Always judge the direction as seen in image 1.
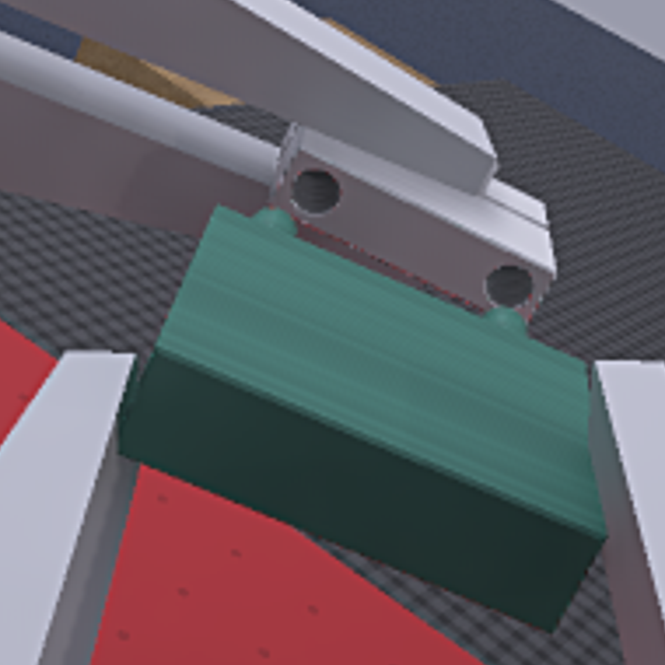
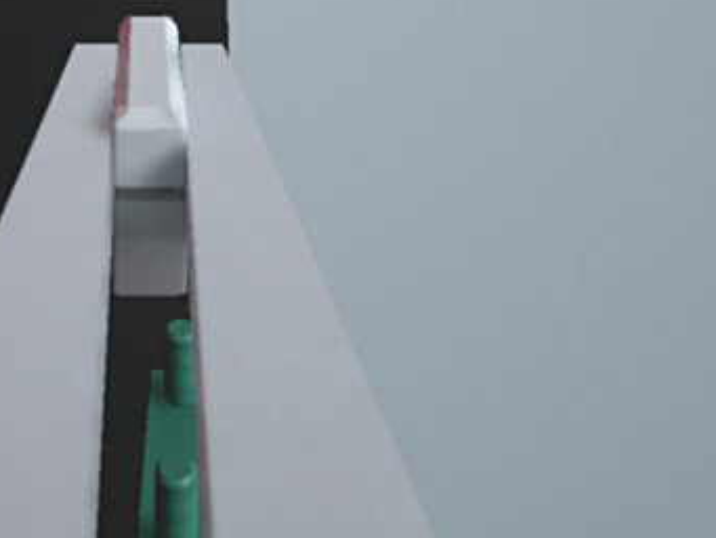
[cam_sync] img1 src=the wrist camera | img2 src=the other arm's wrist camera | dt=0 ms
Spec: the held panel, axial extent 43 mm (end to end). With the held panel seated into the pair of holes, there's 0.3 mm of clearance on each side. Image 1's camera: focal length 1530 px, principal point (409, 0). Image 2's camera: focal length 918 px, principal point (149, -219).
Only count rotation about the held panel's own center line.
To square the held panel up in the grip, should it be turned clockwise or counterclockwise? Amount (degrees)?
Counterclockwise, 22 degrees
